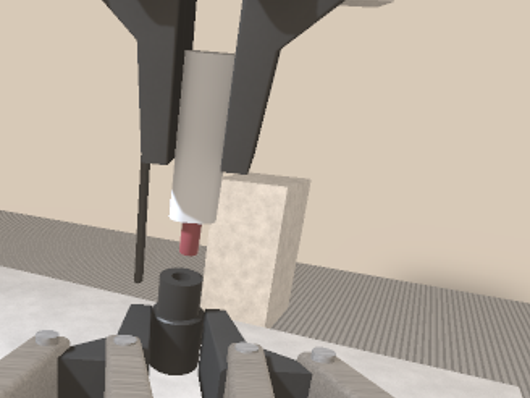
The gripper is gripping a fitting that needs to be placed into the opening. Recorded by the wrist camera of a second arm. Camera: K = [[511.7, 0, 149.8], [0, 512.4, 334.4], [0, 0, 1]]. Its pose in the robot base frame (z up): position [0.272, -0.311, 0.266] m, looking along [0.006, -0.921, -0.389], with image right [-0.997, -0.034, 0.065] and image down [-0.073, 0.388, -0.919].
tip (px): (188, 252)
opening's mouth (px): (181, 276)
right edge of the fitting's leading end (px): (198, 253)
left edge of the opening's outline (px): (171, 275)
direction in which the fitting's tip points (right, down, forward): [-0.07, 0.84, 0.53]
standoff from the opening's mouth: 6.7 mm
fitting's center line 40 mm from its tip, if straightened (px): (208, 62)
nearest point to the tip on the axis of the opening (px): (183, 251)
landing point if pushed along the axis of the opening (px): (185, 278)
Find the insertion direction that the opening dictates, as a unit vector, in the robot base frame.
[0.00, -0.14, -0.99]
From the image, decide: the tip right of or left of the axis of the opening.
right
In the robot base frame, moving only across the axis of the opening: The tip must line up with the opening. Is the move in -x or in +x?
+x
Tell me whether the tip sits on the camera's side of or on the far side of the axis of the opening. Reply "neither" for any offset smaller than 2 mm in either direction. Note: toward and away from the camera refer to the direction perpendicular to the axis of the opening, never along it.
neither
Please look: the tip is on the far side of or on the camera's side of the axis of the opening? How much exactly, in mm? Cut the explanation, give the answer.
camera's side, 0.6 mm
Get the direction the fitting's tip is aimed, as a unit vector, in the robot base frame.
[0.01, -0.16, -0.99]
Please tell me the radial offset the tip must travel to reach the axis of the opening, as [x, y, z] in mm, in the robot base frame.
[1.1, -0.6, 0.1]
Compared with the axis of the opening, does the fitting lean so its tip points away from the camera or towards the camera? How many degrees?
away, 1°
